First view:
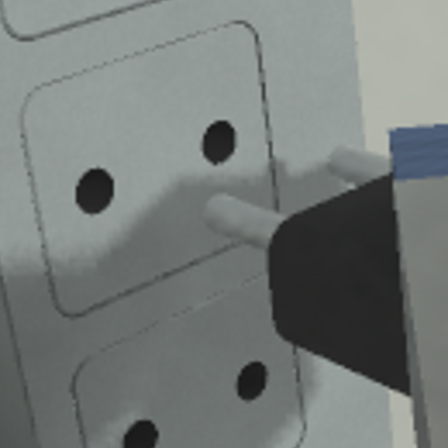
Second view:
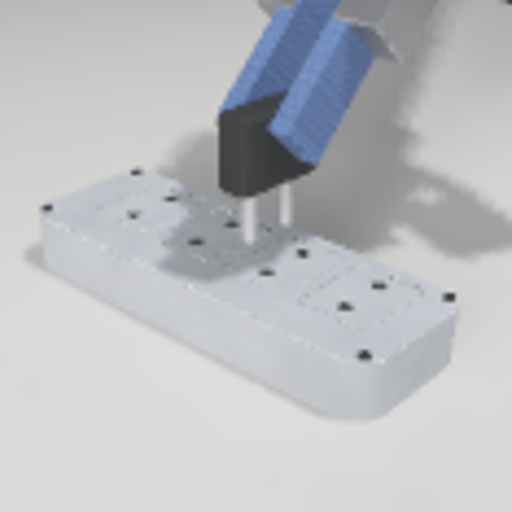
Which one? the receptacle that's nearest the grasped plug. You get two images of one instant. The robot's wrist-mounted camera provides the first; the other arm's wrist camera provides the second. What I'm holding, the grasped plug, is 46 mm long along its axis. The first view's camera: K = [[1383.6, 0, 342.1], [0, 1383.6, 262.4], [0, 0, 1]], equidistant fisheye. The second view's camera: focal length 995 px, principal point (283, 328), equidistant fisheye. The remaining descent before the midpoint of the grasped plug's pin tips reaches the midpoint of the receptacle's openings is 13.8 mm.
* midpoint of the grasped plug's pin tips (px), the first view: (279, 185)
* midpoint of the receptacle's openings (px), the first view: (159, 166)
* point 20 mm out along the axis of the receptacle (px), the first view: (268, 199)
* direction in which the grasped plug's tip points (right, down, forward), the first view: [-0.69, -0.26, 0.68]
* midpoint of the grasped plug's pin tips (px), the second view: (268, 232)
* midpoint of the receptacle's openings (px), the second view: (284, 262)
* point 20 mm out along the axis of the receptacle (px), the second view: (286, 210)
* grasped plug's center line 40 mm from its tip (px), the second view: (269, 119)
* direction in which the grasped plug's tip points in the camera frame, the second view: [-0.01, 0.86, 0.50]
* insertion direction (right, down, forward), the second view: [-0.02, 0.85, 0.53]
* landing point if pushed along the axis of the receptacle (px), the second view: (267, 267)
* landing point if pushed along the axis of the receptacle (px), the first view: (205, 163)
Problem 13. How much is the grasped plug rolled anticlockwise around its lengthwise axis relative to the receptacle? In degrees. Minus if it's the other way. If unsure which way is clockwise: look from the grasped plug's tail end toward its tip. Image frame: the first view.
0
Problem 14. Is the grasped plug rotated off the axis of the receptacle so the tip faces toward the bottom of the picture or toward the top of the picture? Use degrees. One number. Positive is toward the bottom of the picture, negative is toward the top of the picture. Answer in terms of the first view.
-2
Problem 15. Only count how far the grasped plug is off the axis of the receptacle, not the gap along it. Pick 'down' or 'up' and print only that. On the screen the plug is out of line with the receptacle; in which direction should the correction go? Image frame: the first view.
down
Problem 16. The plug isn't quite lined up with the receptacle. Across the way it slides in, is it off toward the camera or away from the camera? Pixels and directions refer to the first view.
away
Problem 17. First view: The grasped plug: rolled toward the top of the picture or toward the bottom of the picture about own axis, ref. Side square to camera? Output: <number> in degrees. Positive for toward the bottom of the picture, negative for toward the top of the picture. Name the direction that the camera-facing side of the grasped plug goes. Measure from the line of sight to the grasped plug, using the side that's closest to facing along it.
32
